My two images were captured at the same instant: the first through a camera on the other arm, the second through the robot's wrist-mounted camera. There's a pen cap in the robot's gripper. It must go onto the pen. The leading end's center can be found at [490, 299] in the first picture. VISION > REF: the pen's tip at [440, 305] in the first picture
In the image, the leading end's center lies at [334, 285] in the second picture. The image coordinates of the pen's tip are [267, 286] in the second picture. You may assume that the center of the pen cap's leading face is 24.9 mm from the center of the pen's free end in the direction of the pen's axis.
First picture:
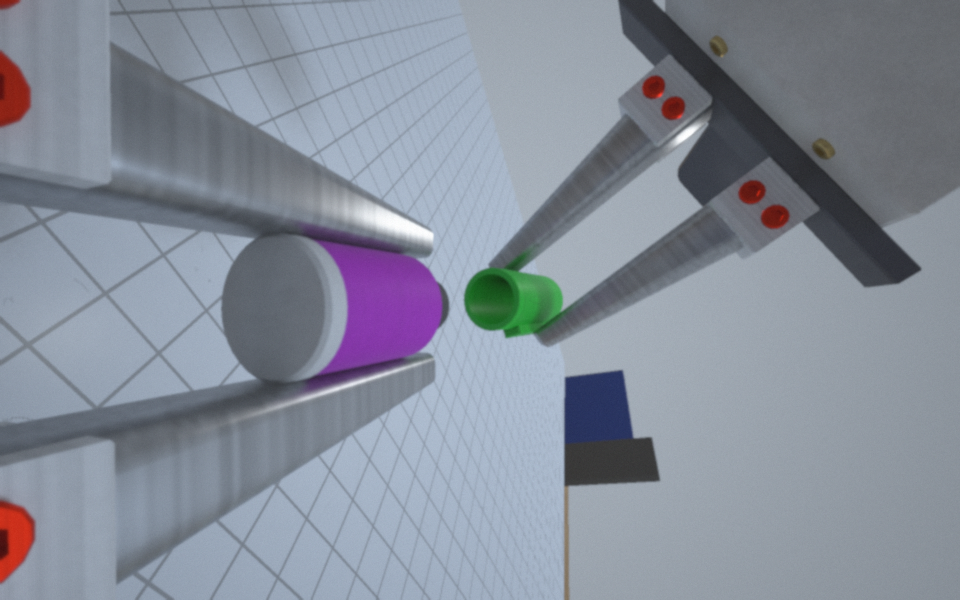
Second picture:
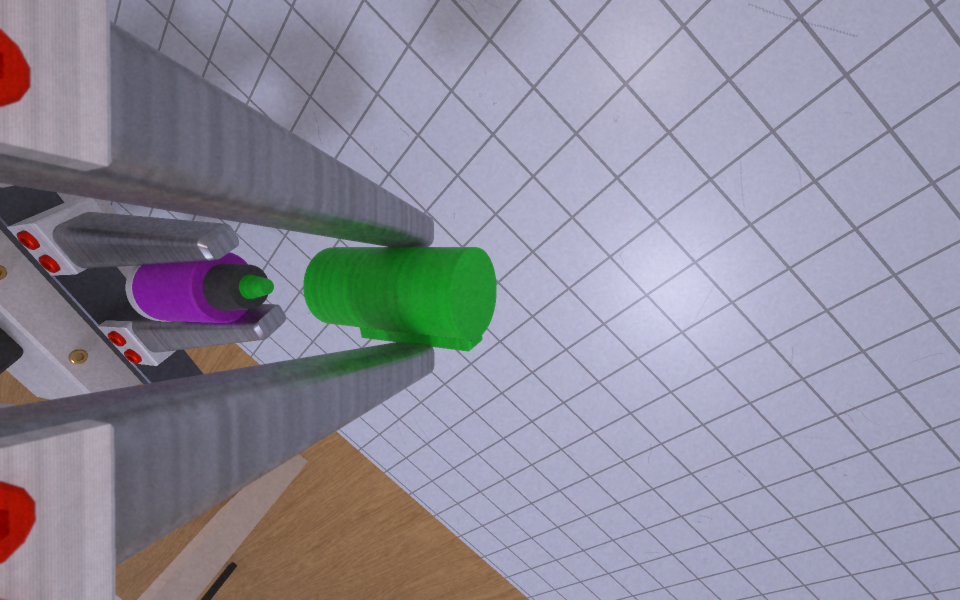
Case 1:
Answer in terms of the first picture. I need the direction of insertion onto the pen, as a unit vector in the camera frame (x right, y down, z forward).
[-0.41, 0.00, -0.91]
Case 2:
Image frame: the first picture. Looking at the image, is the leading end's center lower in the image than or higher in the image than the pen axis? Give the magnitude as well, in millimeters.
Higher, 1 mm
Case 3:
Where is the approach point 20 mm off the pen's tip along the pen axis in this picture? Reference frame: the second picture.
[325, 285]
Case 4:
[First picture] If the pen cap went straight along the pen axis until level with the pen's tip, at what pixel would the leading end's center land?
[447, 299]
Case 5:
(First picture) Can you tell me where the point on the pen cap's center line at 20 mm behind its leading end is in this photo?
[519, 300]
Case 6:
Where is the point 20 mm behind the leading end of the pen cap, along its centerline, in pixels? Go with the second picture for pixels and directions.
[403, 289]
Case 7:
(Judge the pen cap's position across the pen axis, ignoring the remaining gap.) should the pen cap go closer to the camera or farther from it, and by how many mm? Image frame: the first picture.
farther from the camera, 2 mm
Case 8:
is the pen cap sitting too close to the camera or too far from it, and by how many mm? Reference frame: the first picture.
too close to the camera, 2 mm
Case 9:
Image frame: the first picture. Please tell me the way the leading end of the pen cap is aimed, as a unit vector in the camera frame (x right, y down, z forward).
[-0.47, -0.01, -0.88]
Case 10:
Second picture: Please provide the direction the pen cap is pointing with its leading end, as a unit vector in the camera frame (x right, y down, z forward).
[-0.87, -0.06, 0.49]
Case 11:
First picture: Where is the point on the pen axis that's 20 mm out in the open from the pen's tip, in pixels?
[476, 304]
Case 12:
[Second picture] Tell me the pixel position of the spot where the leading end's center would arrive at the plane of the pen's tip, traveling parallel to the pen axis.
[259, 286]
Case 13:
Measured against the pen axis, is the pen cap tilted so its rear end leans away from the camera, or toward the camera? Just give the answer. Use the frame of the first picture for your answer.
Toward
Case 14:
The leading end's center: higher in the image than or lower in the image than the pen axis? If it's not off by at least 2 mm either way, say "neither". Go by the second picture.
neither
